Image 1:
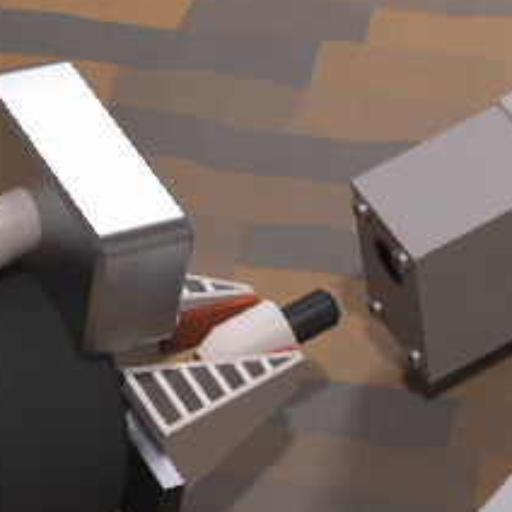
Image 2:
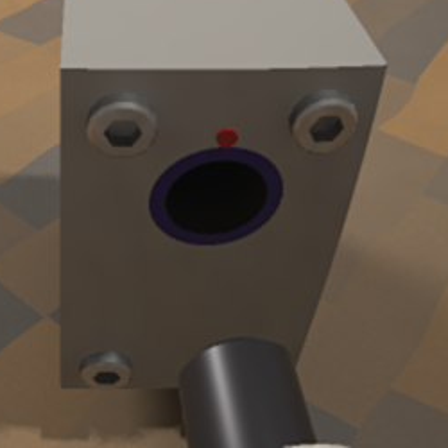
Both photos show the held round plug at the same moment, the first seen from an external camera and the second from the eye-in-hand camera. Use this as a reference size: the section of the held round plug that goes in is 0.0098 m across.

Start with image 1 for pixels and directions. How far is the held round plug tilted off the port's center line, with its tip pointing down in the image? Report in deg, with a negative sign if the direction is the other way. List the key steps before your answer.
Tip at (332, 304)
20 mm back along its center line: (260, 342)
If it were straight, that would be at (259, 342)
The difference has a component of 0.7 px down in the image
At about 4.22 px/mm, that's 0.7 / 4.22 = 0.2 mm
Its rear end leans asin(0.2 / 20) = 1° that way, so its tip points up in the image
Answer: -1
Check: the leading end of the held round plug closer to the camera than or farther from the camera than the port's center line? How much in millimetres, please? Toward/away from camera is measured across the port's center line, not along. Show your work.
Image 1: tip at (332, 304), port at (388, 261)
Image 2: tip at (232, 360), port at (216, 199)
Let g be the gap along the axis, d the offset away from image 1's camera, and s the offset downward in image 1
s ≈ 2.8 mm
In image 1 it looks 16.6 mm out along the axis: 0.97 g + 0.26 d = 16.6
In image 2 it looks -1.4 mm across the axis (right is positive): -0.78 d + 0.63 s = -1.4
Solving: g = 16.0 mm, d = 4.1 mm
Answer: 4.1 mm farther
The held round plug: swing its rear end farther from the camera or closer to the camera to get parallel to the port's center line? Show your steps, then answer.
If it were straight, the held round plug would be seen about 76° from end-on
It's seen about 74° from end-on
Its rear end leans 76 - 74 = 2° closer to the camera, so its tip points farther from the camera
Answer: Farther
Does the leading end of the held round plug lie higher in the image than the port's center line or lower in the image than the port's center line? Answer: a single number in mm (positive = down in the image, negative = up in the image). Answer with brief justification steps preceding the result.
Tip at (332, 304), port at (388, 261)
Gap along the axis ≈ 16.1 mm
Pushed straight in, it lands at (390, 273)
Its miss has a component of 11.8 px down in the image
Scale that way ≈ 4.18 px/mm
Offset = 11.8 / 4.18 = 2.8 mm
Answer: 2.8
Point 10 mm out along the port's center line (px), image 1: (352, 280)
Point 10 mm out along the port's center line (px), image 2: (232, 273)
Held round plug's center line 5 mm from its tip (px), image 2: (243, 406)
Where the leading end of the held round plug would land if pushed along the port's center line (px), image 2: (210, 234)
